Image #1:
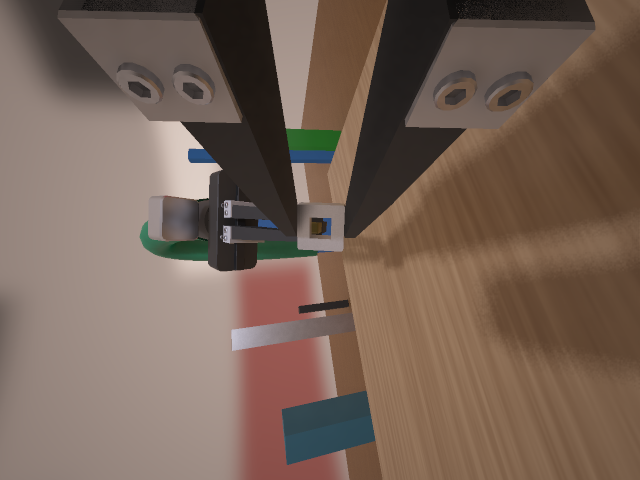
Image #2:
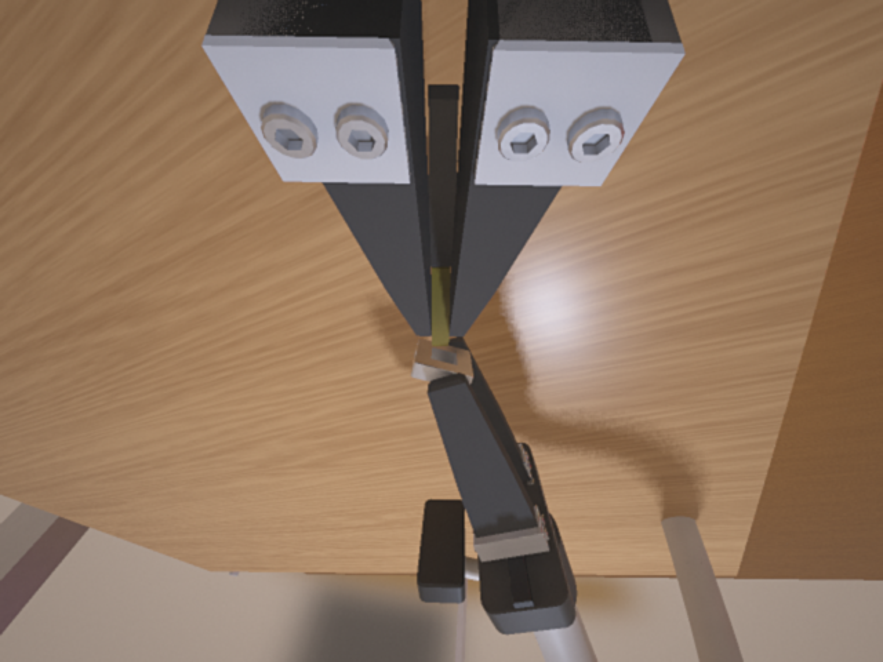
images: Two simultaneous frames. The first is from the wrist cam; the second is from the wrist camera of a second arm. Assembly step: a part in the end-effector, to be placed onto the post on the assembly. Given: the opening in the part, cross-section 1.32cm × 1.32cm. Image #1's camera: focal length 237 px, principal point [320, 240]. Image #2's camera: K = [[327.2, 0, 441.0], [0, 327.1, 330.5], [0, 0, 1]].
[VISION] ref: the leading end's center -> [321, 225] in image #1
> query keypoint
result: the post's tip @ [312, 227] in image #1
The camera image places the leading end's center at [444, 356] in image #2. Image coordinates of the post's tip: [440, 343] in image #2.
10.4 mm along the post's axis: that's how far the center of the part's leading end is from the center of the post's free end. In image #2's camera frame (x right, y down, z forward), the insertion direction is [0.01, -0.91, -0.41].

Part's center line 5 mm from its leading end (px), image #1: [320, 227]
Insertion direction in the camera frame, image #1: [0.07, -0.07, 1.00]
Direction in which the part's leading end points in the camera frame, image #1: [0.11, -0.32, 0.94]
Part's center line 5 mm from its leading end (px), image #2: [441, 364]
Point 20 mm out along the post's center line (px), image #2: [439, 379]
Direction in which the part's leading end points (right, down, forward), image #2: [0.27, -0.89, -0.37]
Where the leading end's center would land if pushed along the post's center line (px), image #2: [444, 337]
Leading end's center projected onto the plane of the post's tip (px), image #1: [322, 225]
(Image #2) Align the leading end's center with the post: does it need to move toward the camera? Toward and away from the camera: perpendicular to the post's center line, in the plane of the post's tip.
Yes
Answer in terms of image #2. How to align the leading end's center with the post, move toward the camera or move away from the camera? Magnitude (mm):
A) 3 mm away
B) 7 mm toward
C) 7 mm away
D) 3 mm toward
B
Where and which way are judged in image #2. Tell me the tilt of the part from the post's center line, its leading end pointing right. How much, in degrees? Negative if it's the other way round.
15
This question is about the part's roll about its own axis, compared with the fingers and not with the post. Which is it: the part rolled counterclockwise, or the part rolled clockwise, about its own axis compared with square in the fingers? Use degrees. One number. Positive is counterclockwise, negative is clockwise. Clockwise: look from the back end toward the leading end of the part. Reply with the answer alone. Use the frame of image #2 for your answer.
1
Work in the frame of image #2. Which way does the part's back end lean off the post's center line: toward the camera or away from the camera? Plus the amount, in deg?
2 degrees toward
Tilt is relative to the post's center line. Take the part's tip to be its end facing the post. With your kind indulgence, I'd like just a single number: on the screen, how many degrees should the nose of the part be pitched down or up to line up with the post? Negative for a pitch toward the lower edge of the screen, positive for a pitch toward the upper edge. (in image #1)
-15°
